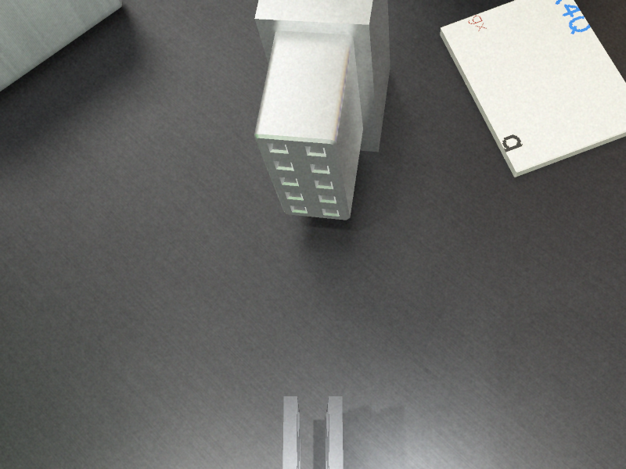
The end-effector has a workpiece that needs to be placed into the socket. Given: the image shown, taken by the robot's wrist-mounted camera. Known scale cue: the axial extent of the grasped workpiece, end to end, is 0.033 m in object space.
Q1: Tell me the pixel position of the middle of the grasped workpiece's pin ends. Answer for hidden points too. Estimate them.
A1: (313, 409)
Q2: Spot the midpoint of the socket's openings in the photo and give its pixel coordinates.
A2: (306, 183)
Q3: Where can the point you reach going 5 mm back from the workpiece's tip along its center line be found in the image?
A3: (313, 449)
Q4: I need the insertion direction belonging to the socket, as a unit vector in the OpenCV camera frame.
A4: [0.15, -0.93, 0.35]
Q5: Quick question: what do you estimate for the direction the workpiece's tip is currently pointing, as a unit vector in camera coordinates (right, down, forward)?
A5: [0.00, -0.93, 0.36]
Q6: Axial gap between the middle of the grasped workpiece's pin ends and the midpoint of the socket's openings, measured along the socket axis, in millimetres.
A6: 31.5 mm
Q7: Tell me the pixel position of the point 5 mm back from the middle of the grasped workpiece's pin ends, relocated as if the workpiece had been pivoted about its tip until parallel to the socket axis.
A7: (306, 449)
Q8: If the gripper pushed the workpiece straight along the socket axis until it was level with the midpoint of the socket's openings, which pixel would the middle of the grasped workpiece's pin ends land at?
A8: (346, 185)
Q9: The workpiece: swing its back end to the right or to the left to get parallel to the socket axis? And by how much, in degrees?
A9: Left, 9 deg
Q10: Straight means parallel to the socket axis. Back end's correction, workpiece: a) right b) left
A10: b
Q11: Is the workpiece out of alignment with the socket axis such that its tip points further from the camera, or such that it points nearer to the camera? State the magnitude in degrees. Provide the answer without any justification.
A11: Further, 1 deg
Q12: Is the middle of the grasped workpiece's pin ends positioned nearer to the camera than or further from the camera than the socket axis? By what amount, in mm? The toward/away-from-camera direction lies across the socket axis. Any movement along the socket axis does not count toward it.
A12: Nearer, 1.4 mm
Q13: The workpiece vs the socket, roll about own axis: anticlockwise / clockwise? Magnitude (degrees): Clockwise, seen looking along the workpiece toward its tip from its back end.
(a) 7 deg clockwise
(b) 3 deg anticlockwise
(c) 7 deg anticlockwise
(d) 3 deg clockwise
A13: a
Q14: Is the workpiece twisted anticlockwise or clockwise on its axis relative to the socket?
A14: Clockwise
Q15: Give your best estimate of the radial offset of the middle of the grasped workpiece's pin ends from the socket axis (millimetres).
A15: 5.9 mm
